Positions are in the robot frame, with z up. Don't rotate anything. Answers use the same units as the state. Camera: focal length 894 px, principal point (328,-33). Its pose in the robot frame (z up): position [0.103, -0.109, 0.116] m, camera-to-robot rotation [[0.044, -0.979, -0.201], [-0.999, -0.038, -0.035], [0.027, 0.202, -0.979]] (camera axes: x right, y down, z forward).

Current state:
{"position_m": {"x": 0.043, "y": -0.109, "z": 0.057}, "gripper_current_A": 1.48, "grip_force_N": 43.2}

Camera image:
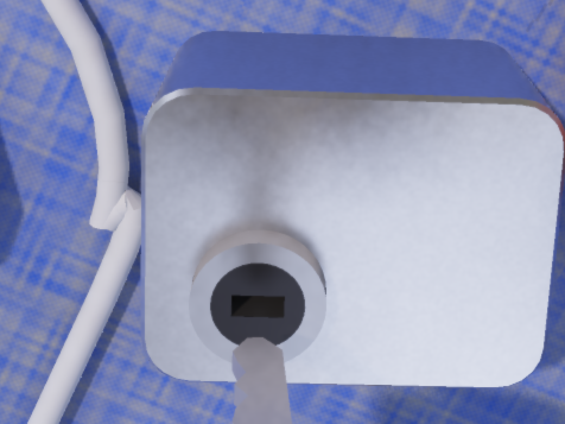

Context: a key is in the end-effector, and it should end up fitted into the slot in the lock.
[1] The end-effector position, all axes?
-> {"x": 0.043, "y": -0.109, "z": 0.057}

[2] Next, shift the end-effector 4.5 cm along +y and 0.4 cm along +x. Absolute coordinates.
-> {"x": 0.047, "y": -0.064, "z": 0.057}
